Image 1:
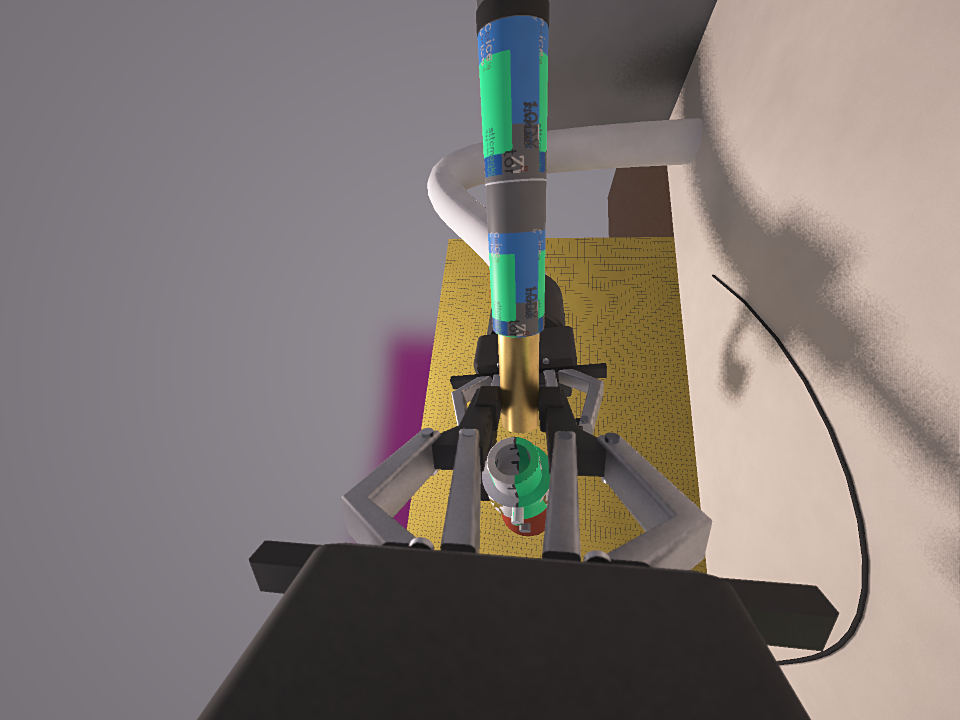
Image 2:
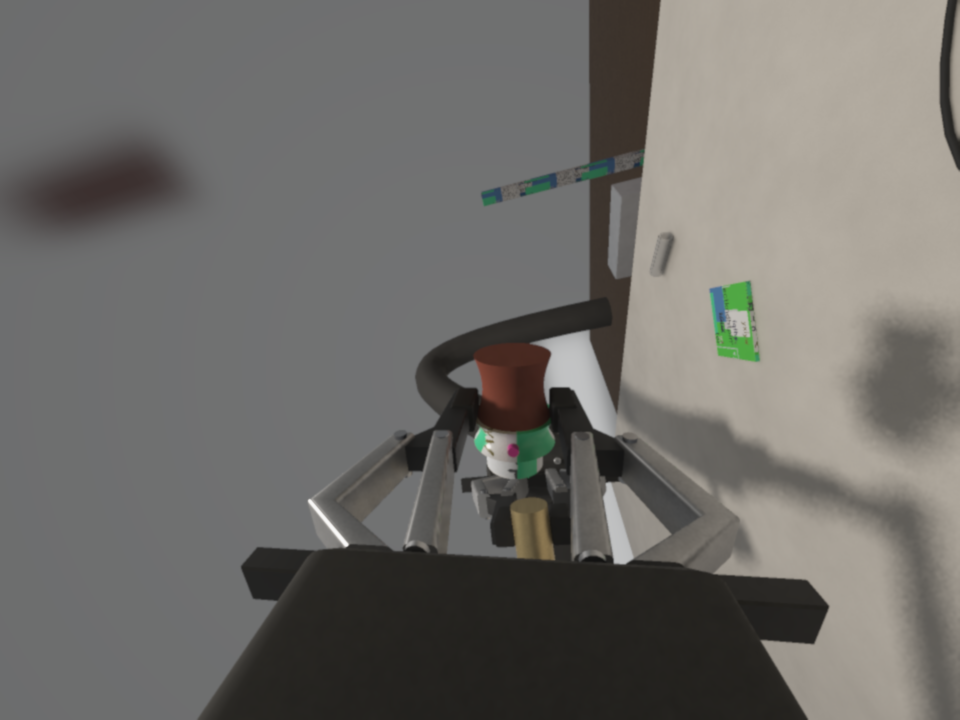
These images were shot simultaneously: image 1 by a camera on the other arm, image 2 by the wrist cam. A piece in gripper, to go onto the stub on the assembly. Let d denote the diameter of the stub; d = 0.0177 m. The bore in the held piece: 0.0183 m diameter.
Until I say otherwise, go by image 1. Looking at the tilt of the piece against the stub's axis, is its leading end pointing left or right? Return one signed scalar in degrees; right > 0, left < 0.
-8
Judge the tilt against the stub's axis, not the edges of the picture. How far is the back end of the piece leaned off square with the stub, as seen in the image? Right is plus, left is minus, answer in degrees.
8°
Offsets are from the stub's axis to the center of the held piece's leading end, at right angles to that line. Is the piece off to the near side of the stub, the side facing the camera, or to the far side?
near
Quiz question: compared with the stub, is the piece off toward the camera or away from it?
Toward it
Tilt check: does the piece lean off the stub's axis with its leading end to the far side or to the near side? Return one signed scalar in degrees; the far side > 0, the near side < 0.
-18
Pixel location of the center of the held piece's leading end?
[512, 459]
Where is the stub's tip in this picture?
[520, 422]
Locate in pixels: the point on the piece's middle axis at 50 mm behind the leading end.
[526, 503]
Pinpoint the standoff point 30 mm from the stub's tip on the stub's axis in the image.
[521, 470]
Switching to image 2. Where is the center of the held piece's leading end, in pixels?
[514, 461]
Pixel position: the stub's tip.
[528, 505]
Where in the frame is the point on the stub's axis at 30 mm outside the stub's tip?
[520, 443]
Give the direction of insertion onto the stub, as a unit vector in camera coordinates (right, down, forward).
[0.13, 0.99, -0.01]
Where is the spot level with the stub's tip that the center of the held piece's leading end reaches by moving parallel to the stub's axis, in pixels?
[520, 503]
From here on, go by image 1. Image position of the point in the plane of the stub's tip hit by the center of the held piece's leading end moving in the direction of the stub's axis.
[511, 425]
